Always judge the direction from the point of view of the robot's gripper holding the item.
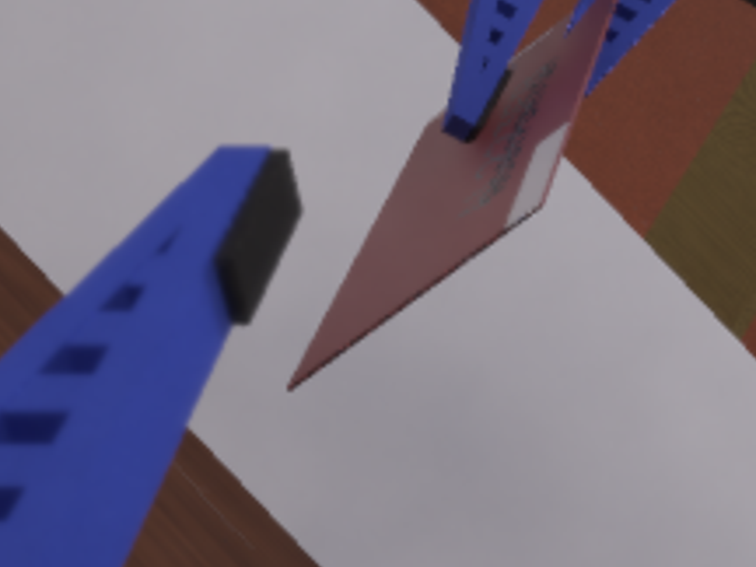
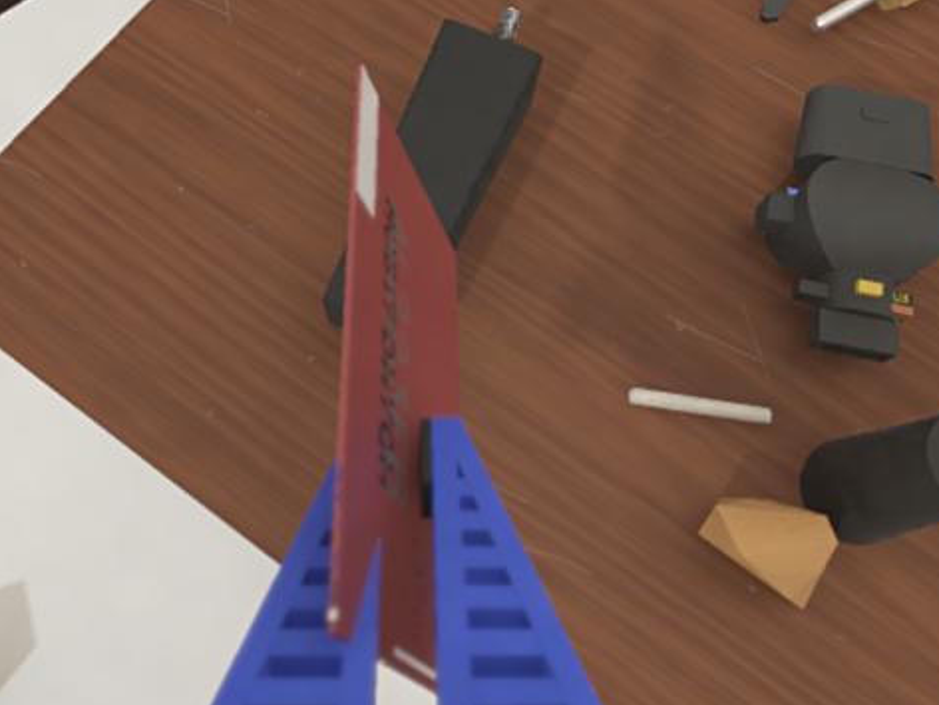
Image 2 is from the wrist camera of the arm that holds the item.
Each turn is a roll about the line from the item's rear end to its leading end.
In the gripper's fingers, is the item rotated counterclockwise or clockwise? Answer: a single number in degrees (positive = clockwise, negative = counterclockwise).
-18

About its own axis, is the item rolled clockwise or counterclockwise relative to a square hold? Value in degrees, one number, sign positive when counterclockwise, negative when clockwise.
18
